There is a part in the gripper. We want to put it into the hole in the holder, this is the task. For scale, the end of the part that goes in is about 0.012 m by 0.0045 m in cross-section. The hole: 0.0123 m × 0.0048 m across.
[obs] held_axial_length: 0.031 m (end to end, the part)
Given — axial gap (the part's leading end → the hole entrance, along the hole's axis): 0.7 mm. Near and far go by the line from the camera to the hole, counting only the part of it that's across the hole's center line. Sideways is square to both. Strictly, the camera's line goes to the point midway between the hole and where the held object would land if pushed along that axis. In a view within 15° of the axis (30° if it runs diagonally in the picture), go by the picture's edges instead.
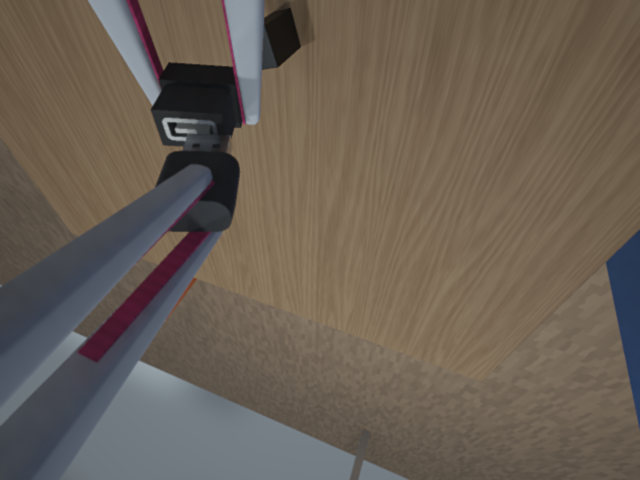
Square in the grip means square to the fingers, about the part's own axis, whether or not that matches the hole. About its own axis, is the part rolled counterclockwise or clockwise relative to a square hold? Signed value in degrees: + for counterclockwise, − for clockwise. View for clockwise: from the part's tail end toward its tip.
-2
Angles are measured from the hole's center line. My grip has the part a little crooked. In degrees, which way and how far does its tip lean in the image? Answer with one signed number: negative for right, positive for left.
3°
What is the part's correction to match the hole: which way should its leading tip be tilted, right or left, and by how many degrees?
Right, 3 degrees
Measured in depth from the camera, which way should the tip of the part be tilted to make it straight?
Toward the camera
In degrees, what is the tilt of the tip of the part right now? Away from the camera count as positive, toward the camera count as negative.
+5°
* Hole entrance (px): (191, 130)
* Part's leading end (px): (210, 141)
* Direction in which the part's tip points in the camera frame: [-0.06, -0.75, 0.66]
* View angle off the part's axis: 35 degrees
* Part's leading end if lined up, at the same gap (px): (190, 132)
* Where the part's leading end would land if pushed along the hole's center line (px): (211, 139)
